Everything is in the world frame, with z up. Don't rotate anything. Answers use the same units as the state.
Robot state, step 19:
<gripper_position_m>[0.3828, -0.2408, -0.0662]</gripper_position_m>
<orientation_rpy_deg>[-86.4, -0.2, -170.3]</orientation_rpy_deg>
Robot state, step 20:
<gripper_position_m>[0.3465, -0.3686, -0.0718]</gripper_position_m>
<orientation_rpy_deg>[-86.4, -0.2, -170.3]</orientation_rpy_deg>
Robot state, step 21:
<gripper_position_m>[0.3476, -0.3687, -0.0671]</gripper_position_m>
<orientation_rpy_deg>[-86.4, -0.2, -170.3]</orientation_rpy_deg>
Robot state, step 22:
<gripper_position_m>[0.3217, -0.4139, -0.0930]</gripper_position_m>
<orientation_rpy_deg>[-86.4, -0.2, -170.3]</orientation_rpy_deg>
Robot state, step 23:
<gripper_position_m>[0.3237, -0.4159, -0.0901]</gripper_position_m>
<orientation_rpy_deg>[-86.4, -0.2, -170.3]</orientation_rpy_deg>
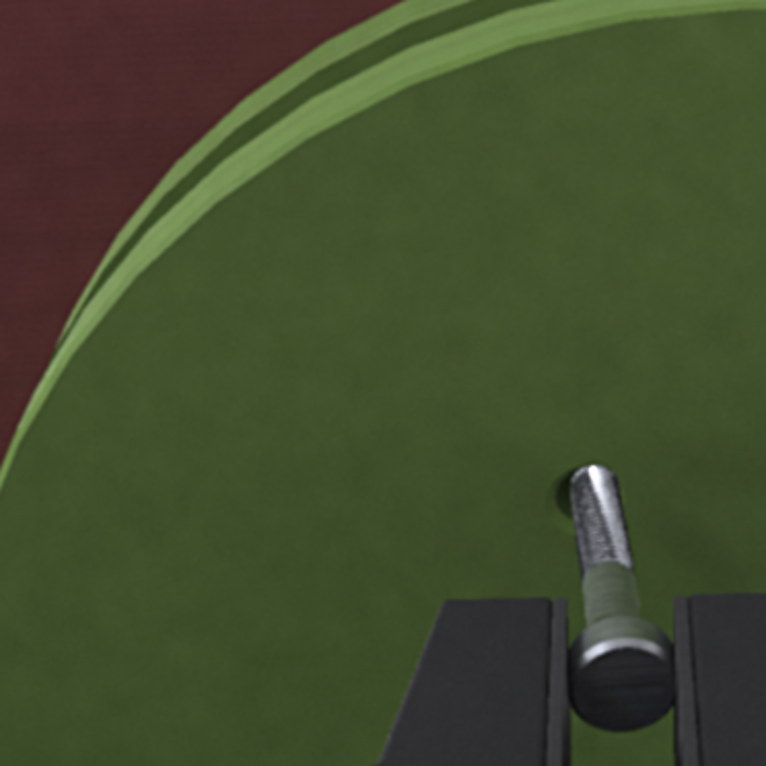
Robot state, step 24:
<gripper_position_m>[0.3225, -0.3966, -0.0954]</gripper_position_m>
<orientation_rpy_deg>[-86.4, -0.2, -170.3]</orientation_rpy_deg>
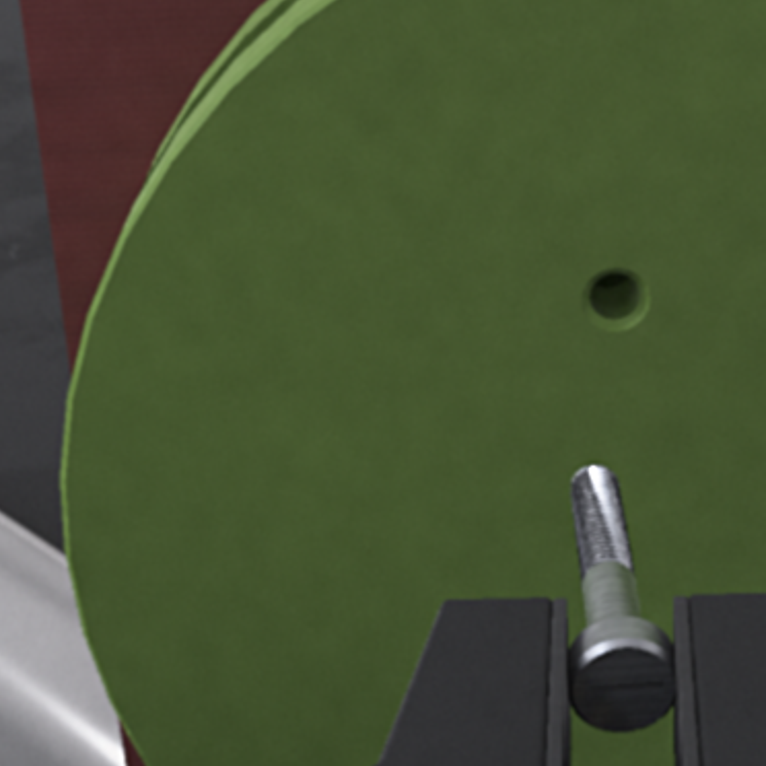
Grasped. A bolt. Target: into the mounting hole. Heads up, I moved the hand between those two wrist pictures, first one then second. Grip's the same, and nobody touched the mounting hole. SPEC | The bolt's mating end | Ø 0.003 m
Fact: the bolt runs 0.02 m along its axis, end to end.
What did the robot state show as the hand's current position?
[0.3225, -0.3966, -0.0954]
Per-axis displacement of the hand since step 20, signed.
[-0.0240, -0.0280, -0.0236]
